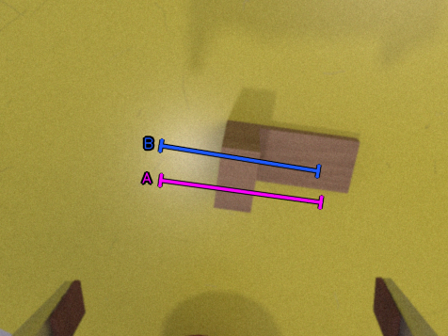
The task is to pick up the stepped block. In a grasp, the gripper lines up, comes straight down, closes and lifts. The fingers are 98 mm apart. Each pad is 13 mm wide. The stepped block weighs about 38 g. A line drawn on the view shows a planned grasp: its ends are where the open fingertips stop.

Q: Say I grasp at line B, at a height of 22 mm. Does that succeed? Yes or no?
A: Yes
